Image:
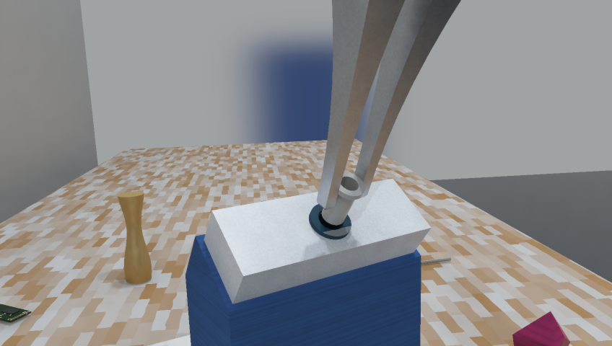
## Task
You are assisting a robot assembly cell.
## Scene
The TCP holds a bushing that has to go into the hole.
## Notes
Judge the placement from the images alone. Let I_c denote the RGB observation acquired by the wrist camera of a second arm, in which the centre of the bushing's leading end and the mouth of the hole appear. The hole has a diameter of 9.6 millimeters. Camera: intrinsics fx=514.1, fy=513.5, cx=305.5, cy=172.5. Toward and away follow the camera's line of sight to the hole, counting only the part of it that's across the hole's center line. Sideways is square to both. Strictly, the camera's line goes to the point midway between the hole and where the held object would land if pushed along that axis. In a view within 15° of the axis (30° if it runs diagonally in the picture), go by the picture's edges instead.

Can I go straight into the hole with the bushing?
Yes. It's lined up and straight, so guide it straight in.

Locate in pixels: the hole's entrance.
[331, 219]

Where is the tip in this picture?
[332, 215]

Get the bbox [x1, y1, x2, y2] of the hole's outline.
[319, 210, 342, 228]

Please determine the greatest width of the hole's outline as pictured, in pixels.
24

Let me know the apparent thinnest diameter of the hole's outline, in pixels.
17

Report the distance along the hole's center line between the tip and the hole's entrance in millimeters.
2.1 mm
